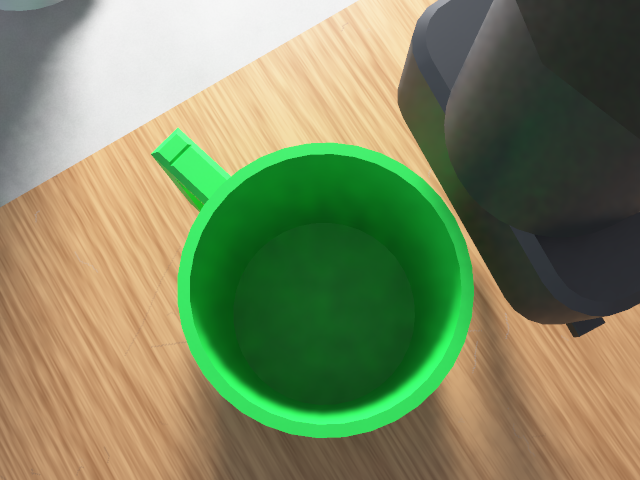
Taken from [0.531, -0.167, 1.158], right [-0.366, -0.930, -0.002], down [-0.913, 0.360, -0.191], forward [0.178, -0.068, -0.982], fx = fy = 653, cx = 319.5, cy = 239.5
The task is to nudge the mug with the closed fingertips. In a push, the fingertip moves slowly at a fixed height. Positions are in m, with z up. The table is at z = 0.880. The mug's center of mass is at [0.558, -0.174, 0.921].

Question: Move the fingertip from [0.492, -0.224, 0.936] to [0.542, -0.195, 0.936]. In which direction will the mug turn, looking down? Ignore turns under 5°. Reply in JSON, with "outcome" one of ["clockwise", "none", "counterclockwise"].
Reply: {"outcome": "counterclockwise"}
